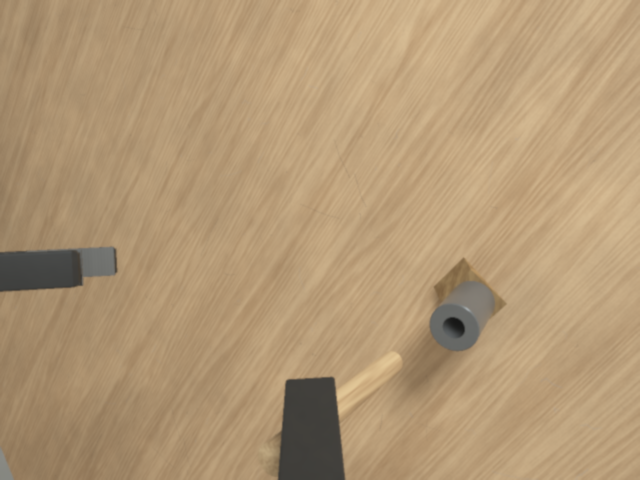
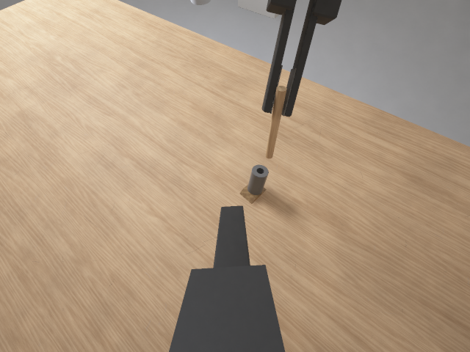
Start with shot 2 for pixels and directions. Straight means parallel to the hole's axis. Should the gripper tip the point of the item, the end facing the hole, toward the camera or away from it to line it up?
Toward the camera

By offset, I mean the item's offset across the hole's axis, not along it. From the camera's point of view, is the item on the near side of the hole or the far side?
The near side.

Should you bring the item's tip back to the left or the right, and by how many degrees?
The left, 5°

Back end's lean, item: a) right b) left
b

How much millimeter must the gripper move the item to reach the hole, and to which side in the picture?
3.9 mm to the left

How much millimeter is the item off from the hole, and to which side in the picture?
3.9 mm to the right
